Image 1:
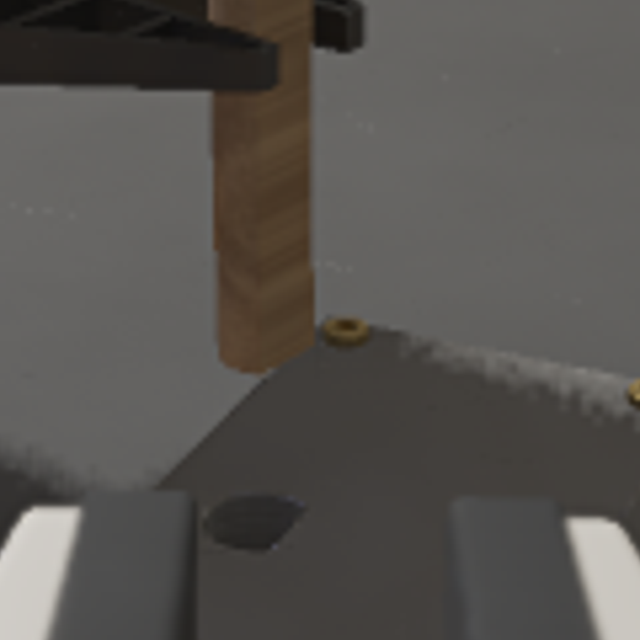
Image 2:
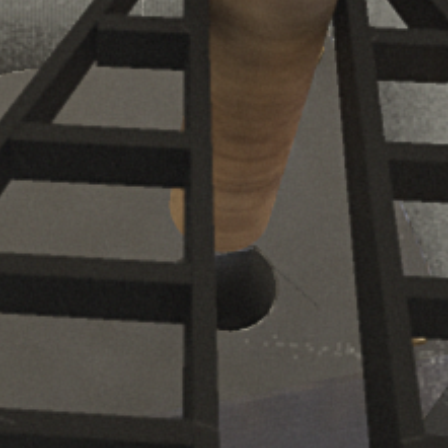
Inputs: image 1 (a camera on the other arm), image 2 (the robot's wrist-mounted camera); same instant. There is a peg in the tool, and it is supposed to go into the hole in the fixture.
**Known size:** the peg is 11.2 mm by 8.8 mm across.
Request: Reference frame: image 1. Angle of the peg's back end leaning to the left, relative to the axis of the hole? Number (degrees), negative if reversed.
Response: 1
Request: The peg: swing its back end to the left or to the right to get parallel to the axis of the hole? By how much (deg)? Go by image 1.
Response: 1° right
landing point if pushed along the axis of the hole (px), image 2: [203, 286]
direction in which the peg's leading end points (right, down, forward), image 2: [0.01, 0.58, 0.81]
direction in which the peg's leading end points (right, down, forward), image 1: [0.03, 0.89, 0.46]
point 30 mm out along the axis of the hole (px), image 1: [255, 288]
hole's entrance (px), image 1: [257, 520]
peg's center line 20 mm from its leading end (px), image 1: [263, 191]
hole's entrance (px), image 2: [225, 282]
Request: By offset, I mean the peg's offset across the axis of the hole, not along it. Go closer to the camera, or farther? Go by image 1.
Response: Closer.
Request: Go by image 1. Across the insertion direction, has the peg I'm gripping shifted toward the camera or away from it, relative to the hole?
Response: It has shifted away from the camera.
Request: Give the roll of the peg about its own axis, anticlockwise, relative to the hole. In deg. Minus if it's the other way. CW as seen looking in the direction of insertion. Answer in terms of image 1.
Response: -15
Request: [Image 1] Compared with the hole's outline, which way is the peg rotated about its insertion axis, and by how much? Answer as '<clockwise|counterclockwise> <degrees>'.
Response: clockwise 15
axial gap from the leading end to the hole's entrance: 20.8 mm
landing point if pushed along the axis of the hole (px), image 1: [267, 509]
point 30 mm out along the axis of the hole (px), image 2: [253, 159]
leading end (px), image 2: [219, 206]
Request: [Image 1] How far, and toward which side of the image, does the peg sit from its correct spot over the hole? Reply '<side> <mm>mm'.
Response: right 1.2mm
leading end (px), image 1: [266, 351]
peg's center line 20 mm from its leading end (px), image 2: [242, 106]
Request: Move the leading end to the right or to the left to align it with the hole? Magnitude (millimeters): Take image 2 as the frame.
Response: 2.5 mm right
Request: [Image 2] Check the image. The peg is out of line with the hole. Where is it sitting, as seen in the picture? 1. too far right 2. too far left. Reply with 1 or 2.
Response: 2
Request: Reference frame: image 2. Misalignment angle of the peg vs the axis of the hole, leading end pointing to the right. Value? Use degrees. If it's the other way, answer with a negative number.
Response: -1
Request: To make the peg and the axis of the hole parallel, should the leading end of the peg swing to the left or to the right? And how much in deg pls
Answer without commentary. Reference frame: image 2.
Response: 1° right
